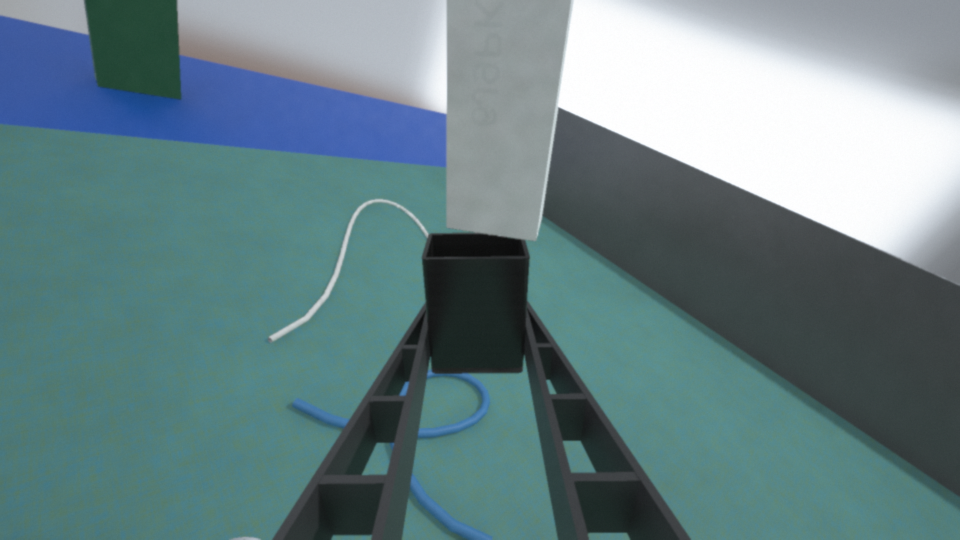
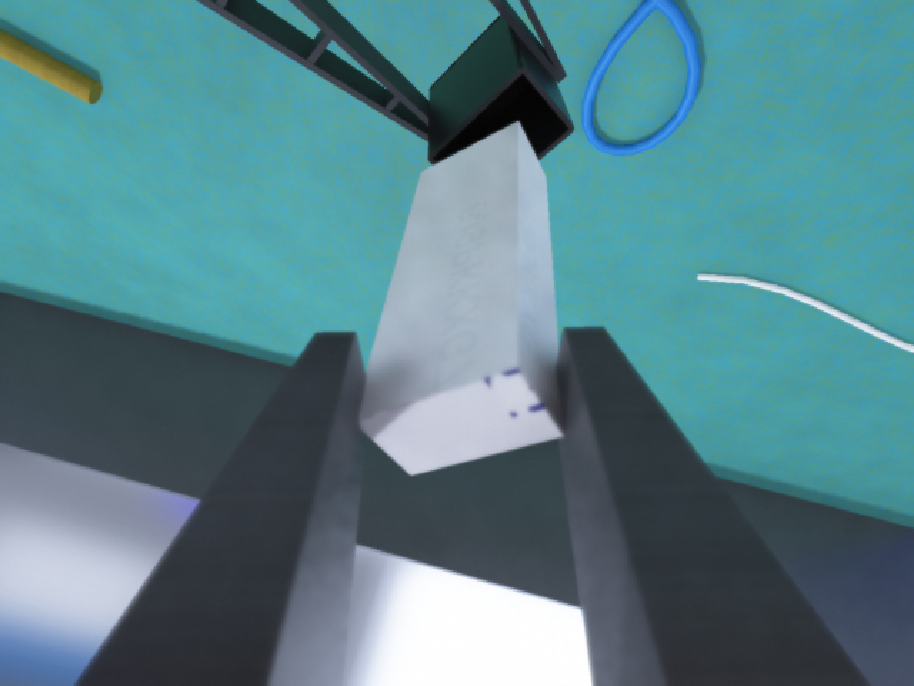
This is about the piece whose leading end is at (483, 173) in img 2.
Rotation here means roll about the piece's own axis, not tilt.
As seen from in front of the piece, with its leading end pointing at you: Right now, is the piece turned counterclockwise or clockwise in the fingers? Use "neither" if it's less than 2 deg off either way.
Clockwise
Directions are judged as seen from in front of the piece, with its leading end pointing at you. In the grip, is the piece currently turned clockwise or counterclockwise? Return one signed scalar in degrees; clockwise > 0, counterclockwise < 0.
29
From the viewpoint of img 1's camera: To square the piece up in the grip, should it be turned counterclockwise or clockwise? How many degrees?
Clockwise, 29 deg
